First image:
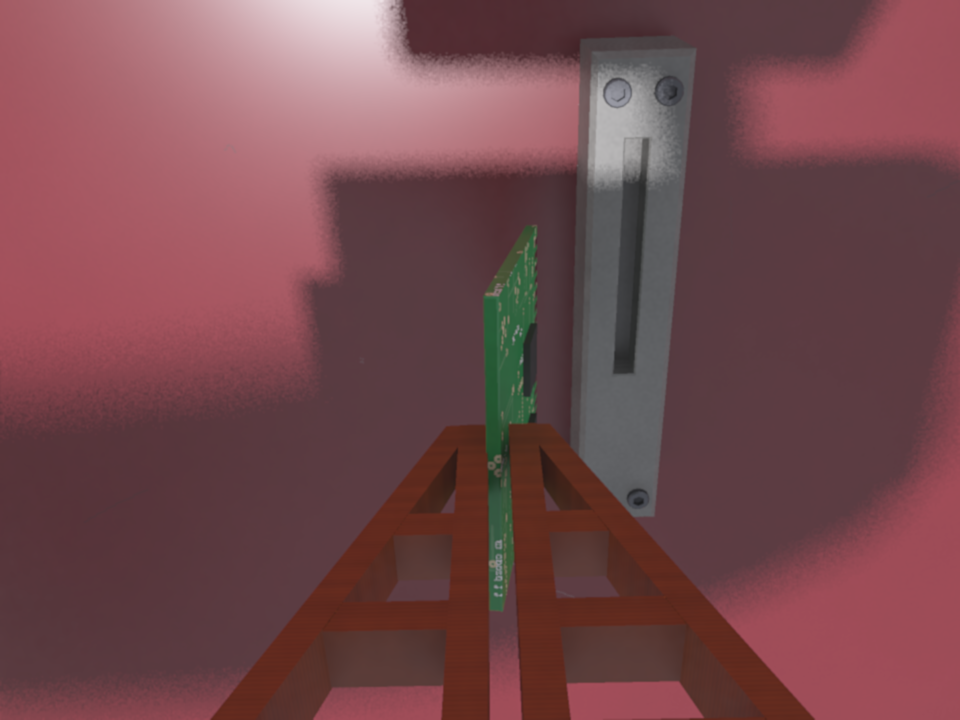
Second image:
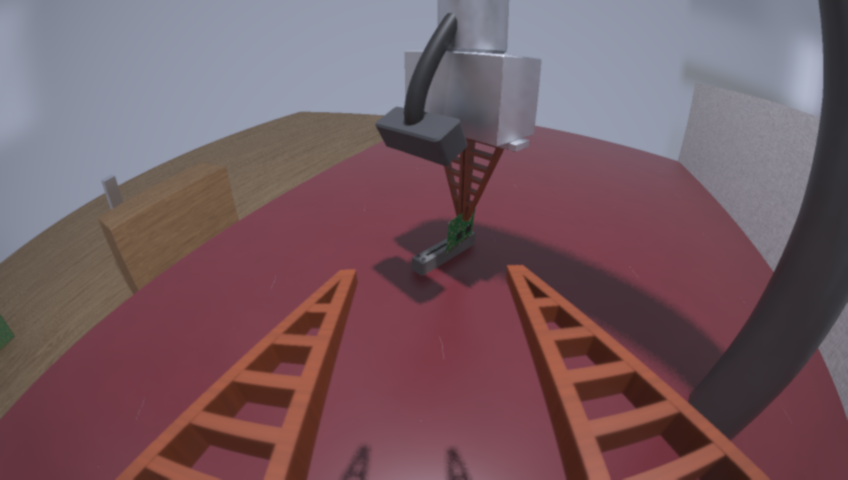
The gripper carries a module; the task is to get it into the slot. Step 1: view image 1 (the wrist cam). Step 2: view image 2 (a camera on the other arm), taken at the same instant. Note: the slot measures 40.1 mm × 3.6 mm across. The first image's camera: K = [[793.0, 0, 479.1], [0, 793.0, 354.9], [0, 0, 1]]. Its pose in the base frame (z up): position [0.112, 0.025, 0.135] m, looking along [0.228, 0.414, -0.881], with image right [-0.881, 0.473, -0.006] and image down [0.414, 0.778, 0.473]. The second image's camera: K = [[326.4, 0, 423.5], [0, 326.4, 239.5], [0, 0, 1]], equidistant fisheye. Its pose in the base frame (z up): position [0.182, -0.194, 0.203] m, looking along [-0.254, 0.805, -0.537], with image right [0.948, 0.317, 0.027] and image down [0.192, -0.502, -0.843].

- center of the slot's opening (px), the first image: (630, 265)
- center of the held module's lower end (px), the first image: (531, 345)
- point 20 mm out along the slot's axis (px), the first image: (653, 319)
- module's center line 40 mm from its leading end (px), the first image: (495, 458)
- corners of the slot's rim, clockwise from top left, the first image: (625, 139), (649, 138), (634, 374), (613, 374)
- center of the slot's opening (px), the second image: (439, 247)
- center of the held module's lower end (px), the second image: (458, 244)
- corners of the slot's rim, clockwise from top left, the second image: (425, 254), (451, 239), (453, 241), (427, 255)
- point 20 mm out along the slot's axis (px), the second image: (441, 230)
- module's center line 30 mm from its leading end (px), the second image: (461, 222)
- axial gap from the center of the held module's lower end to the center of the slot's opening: 7.2 mm
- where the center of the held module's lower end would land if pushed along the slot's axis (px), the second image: (458, 250)
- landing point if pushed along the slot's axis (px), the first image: (529, 325)
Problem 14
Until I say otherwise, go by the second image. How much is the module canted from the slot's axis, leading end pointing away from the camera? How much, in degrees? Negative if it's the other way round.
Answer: 13
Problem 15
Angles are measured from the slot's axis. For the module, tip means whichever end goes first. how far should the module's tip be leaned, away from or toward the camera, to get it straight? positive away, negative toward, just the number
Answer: -13°
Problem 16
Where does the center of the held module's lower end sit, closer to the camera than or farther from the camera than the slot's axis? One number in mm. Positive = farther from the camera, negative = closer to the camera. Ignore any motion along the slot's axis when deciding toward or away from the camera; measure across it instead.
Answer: -2.1
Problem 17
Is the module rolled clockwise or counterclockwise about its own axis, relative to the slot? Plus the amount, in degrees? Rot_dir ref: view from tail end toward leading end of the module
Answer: 0 degrees
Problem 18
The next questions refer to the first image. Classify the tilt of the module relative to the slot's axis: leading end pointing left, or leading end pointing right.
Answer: right
